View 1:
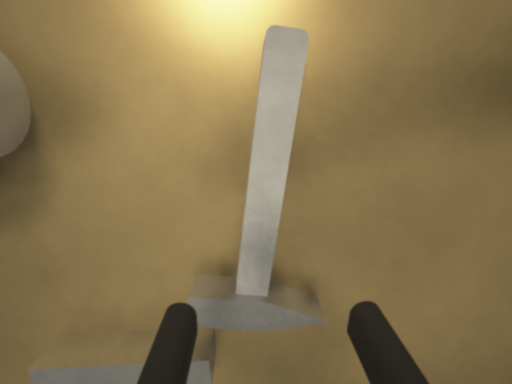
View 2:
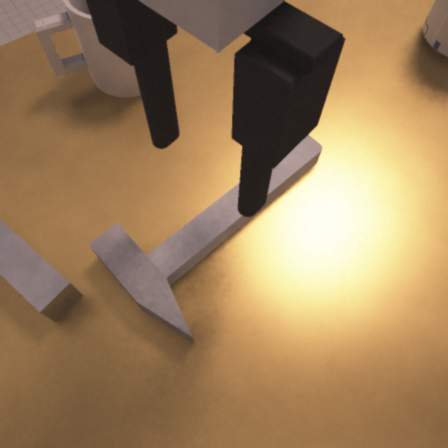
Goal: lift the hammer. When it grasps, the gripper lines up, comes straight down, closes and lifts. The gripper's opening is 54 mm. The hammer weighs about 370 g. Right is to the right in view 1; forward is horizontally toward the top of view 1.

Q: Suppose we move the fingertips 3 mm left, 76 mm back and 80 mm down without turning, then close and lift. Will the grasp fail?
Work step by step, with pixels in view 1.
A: Open fingertips: (220, 316) and (292, 316)
Their height above the table: 8 mm
Way in: a finger hits the hammer at (209, 325).
Answer: Yes.
